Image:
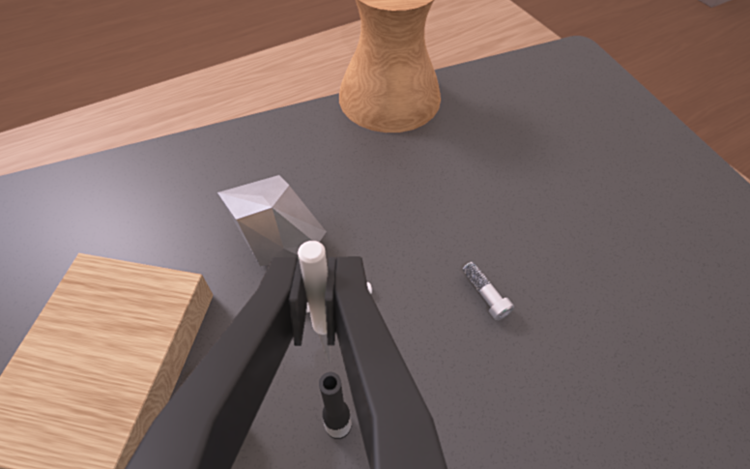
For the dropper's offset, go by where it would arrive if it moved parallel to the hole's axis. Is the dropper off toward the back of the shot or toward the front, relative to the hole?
Toward the back
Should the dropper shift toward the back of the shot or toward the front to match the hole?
Toward the front
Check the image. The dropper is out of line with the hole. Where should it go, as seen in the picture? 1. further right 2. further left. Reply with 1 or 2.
2
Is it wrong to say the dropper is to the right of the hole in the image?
No
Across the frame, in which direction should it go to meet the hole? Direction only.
left
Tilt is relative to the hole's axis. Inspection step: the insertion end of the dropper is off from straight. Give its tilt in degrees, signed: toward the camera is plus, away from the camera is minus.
2°
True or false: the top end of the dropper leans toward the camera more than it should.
False
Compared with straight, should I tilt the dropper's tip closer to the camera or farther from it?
Farther from the camera.
